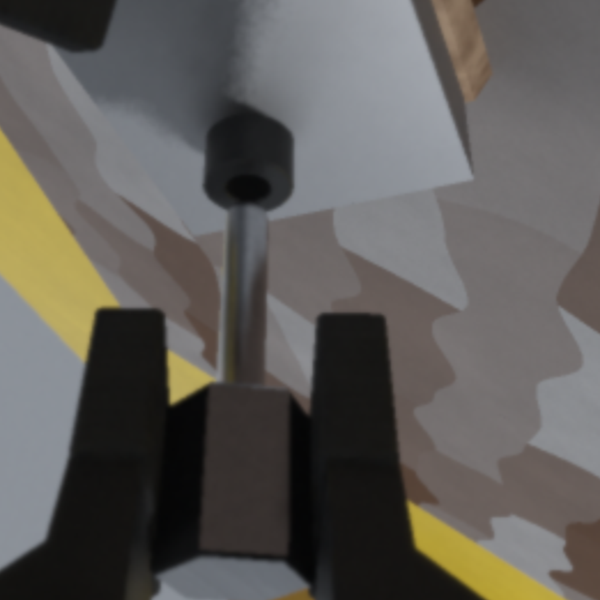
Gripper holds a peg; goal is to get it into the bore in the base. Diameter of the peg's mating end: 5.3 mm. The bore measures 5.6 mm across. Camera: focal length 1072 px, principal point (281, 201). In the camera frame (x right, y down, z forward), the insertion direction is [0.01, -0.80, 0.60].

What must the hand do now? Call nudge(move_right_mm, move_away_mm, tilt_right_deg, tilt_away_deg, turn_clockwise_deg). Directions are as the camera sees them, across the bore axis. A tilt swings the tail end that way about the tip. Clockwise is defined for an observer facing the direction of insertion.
nudge(0.0, 0.0, 0, 0, 0)
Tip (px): (247, 204)
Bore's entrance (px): (248, 189)
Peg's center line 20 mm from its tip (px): (241, 347)
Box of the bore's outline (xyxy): [225, 175, 270, 202]
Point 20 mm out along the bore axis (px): (243, 330)
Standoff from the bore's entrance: 2.3 mm
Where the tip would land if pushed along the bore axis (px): (248, 189)
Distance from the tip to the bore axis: 0.0 mm
